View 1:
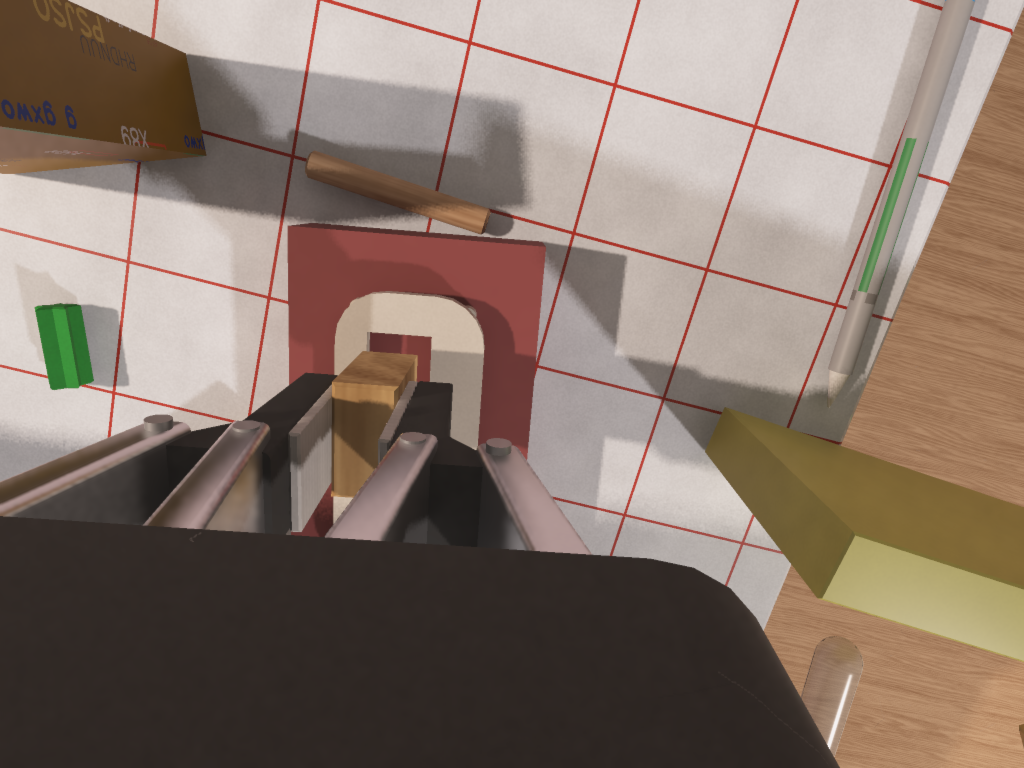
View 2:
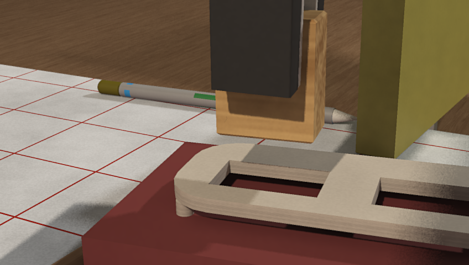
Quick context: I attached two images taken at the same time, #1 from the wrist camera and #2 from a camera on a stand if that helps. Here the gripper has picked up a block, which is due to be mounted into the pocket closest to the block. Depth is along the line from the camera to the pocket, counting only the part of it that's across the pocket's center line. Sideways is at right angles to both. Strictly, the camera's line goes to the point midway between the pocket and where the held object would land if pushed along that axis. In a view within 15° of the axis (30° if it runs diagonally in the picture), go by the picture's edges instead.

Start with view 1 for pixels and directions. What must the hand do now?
It's lined up and straight, so slide it straight in.
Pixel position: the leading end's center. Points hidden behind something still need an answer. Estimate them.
(389, 401)
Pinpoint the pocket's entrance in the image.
(397, 386)
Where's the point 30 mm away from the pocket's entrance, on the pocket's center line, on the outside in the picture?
(377, 419)
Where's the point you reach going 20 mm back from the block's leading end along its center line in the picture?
(374, 425)
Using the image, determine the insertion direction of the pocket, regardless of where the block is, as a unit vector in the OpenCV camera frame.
[-0.01, -0.27, 0.96]
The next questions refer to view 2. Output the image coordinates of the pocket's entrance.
(270, 177)
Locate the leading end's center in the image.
(271, 131)
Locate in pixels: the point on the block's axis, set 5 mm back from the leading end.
(271, 114)
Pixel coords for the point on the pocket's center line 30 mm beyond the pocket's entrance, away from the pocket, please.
(270, 75)
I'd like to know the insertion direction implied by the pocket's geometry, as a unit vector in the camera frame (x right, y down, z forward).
[0.01, 0.94, 0.35]
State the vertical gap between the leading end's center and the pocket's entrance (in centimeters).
1.39
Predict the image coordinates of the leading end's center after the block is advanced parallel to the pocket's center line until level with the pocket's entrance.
(270, 177)
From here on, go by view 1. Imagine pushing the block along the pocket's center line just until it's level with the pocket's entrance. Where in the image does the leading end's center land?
(397, 387)
